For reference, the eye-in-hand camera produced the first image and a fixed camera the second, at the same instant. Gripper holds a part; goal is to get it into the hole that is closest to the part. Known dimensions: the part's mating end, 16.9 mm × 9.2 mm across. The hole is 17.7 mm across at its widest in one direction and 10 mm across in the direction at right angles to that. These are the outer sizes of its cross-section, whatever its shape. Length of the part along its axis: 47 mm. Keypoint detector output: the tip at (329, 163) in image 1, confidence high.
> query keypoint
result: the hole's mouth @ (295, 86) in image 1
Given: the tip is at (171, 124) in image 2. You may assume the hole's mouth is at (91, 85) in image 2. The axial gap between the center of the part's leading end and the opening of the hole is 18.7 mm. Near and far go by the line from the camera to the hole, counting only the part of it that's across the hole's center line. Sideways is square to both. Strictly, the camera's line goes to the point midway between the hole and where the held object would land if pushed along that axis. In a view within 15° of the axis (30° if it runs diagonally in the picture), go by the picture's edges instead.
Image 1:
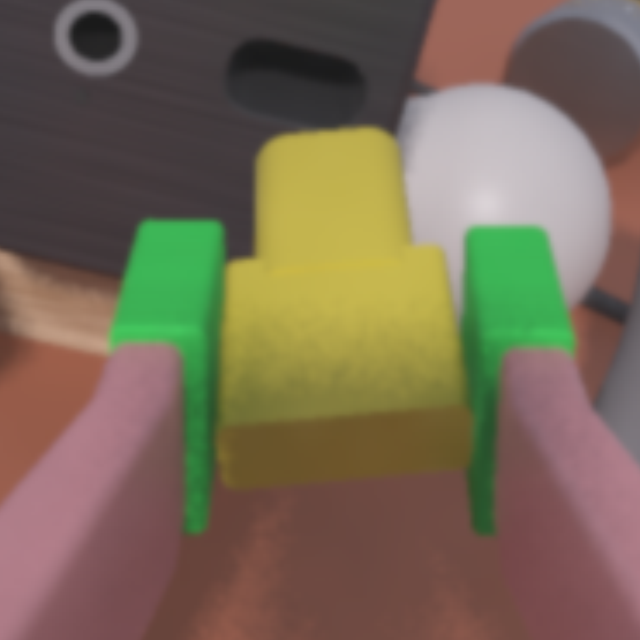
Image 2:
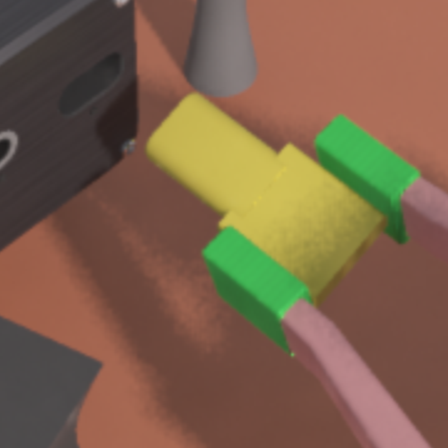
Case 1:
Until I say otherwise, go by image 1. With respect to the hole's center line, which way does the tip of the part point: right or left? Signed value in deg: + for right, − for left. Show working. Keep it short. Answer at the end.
Tip at (329, 163)
30 mm back along its center line: (339, 325)
If it were straight, that would be at (324, 288)
The difference has a component of 17.3 px right
At about 10.09 px/mm, that's 17.3 / 10.09 = 1.7 mm
Its tail end leans asin(1.7 / 30) = 3° that way, so its tip points left
=> -3
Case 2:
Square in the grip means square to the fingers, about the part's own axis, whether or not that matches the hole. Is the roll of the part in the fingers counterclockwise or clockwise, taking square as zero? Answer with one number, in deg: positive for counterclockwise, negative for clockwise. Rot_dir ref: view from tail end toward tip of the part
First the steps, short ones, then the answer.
Across its tip, its midline runs from (260, 169) to (398, 157)
Square in the fingers, that would run from (260, 164) to (398, 162)
So it's rolled about 5° counterclockwise
=> 5
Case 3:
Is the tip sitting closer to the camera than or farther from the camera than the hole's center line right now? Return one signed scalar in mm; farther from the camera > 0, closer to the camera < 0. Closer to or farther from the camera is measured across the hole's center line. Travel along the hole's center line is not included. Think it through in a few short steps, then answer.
Image 1: tip at (329, 163), hole at (295, 86)
Image 2: tip at (171, 124), hole at (91, 85)
Let g be the gap along the axis, d the offset away from image 1's camera, and s the offset to the right in image 1
s ≈ 4.7 mm
In image 1 it looks 8.6 mm out along the axis: 0.36 g + 0.93 d - 0.03 s = 8.6
In image 2 it looks 17.9 mm out along the axis: 0.86 g + 0.48 d + 0.16 s = 17.9
Solving: g = 18.7 mm, d = 2.1 mm
=> 2.1
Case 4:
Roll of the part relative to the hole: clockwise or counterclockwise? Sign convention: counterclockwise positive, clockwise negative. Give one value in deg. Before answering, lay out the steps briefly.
Across its tip, its midline runs from (260, 169) to (398, 157)
Matched to the hole, that would run from (262, 150) to (395, 177)
So it's rolled about 19° counterclockwise
=> 19
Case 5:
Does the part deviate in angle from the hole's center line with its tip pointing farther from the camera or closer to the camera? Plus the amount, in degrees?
Closer, 8 degrees
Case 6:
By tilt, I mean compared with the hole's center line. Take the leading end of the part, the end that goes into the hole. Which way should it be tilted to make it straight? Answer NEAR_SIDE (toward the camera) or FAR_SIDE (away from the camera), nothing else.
FAR_SIDE
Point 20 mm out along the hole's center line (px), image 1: (289, 149)
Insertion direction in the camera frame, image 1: [-0.01, -0.29, 0.96]
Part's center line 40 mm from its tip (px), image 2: (321, 240)
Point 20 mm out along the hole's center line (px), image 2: (157, 137)
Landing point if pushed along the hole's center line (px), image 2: (109, 76)
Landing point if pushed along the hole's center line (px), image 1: (331, 103)
